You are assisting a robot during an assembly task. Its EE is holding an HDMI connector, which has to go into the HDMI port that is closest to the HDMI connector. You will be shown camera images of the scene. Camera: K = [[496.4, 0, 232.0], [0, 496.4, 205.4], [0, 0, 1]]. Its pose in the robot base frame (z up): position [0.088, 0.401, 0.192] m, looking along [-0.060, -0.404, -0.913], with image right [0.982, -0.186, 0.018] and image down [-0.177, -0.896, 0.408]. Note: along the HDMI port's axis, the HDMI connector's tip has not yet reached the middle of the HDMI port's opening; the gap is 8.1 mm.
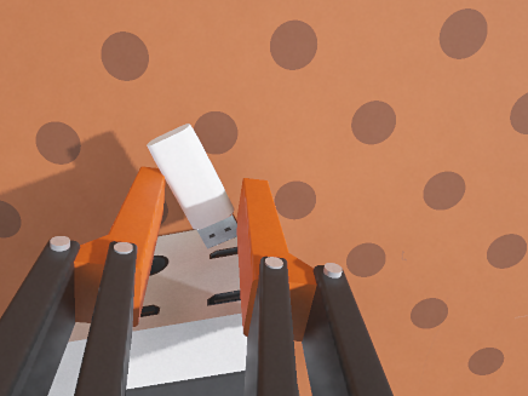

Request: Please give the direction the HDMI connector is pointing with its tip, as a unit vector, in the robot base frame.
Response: [0.25, -0.97, -0.01]

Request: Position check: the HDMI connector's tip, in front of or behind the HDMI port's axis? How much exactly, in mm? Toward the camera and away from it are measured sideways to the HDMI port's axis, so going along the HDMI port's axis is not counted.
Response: 4 mm in front

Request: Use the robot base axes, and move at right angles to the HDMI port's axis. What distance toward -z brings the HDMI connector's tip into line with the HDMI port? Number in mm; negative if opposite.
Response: +4

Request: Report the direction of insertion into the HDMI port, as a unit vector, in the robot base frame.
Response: [0.00, -1.00, 0.00]

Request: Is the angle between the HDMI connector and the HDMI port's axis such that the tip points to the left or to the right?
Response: Right

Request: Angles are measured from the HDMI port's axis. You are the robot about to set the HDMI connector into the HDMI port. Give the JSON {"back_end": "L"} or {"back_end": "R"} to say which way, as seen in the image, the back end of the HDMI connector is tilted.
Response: {"back_end": "L"}
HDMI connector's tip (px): (224, 239)
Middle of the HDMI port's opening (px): (229, 251)
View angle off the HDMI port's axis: 61°
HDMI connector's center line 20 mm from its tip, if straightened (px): (213, 189)
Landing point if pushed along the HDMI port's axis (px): (229, 257)
